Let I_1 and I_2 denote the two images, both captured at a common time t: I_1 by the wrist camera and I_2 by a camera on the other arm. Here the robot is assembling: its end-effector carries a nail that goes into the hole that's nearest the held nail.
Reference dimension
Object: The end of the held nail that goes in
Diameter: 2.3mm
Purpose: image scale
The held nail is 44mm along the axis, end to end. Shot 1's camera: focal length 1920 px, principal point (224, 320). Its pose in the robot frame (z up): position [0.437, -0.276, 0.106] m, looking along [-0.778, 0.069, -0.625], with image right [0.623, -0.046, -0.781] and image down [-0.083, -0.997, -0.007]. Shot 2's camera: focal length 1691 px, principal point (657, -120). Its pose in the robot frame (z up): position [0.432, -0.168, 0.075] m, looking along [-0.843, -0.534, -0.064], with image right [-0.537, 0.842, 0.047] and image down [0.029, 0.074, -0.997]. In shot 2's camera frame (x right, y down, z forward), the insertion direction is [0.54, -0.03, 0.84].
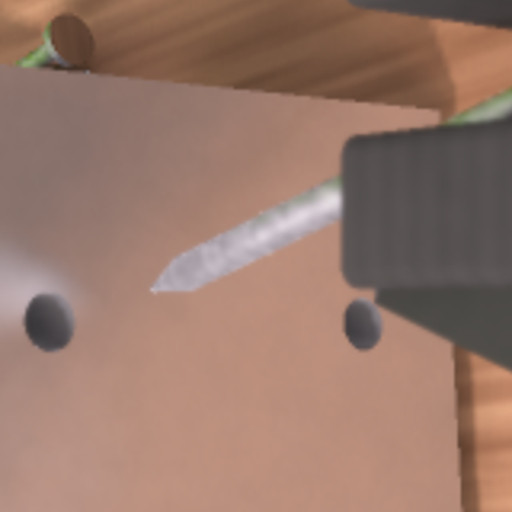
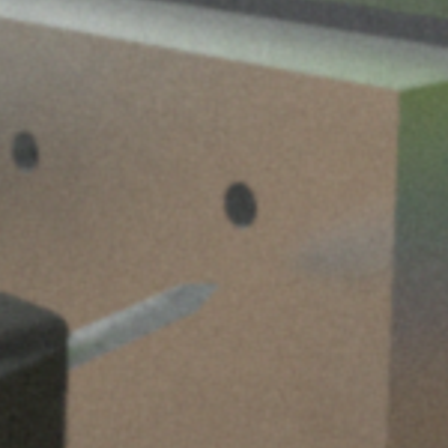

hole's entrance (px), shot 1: (49, 321)
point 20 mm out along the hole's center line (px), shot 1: (250, 292)
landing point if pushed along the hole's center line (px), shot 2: (254, 274)
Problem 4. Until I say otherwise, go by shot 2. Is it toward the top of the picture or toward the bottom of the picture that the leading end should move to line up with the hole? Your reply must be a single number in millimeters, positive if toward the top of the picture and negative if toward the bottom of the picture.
6
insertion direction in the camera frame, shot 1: [-0.62, 0.08, 0.78]
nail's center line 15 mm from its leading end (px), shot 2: (86, 344)
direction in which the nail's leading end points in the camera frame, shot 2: [0.36, -0.05, 0.93]
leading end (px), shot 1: (153, 289)
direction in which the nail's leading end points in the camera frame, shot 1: [-0.61, 0.28, 0.74]
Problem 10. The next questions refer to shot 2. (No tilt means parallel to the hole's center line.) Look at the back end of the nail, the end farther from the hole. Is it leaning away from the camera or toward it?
Toward it
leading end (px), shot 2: (216, 285)
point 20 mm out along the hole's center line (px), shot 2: (29, 259)
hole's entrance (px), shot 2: (240, 205)
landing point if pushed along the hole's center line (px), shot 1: (116, 295)
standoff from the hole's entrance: 4 mm
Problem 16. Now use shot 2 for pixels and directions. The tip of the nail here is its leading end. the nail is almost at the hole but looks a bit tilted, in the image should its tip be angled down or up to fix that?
its tip should be angled down.
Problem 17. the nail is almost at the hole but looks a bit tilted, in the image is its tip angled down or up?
its tip is angled up.
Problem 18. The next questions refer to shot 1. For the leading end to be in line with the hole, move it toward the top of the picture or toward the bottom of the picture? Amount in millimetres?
down, 1 mm
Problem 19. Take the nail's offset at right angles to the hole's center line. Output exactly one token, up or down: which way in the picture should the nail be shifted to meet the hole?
down
